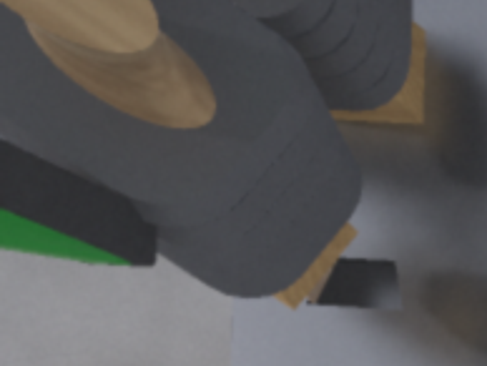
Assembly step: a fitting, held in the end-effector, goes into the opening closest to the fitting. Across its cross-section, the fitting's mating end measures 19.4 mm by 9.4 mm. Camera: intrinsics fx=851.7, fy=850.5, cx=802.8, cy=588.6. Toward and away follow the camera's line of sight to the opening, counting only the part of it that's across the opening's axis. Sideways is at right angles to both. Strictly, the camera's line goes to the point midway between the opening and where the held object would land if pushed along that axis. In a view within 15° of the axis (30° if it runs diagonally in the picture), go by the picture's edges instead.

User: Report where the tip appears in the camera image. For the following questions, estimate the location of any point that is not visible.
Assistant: (288, 258)
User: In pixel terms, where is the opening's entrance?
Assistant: (355, 282)
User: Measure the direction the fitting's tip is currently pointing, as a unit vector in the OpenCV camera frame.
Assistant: [-0.22, 0.07, 0.97]
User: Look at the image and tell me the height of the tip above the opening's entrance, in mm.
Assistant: 13.0 mm
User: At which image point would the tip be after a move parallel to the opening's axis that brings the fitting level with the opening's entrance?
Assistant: (329, 279)
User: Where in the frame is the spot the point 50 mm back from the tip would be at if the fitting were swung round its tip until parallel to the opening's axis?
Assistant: (40, 131)
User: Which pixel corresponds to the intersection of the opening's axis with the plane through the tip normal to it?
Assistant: (316, 262)
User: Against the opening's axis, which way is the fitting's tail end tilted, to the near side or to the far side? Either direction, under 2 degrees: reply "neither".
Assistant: near side
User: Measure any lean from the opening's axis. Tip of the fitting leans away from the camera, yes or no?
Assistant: Yes
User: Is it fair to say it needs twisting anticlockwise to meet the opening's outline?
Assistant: Yes
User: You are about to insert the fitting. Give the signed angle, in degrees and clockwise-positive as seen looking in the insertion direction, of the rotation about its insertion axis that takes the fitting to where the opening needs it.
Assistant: -29.8°
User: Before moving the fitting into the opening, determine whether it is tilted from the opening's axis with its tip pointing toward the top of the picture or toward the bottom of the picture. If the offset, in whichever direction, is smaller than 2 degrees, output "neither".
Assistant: down
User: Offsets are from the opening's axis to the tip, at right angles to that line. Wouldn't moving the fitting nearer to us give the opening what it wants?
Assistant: Yes
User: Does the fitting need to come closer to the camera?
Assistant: Yes.
